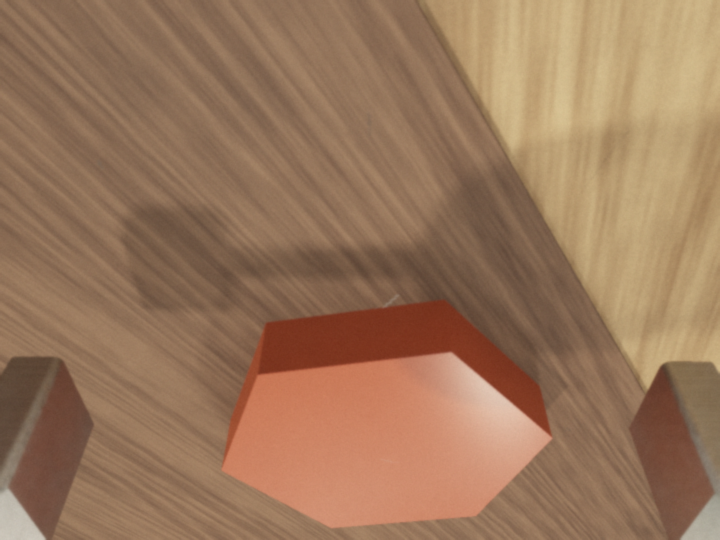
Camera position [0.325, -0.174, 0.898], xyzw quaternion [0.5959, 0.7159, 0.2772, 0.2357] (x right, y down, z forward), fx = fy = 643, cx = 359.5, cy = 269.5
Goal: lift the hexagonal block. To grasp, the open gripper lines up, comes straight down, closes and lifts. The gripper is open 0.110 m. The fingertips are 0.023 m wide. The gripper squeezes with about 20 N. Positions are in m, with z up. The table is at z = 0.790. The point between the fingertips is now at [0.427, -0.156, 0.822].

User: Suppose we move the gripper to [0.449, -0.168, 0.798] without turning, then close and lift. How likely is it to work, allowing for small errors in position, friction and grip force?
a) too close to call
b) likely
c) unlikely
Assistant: c

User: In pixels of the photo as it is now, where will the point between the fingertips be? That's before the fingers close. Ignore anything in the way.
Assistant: [297, 361]

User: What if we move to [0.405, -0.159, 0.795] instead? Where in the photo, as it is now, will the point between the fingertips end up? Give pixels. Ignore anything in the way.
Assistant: [367, 220]

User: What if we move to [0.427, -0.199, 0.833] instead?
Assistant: [116, 416]
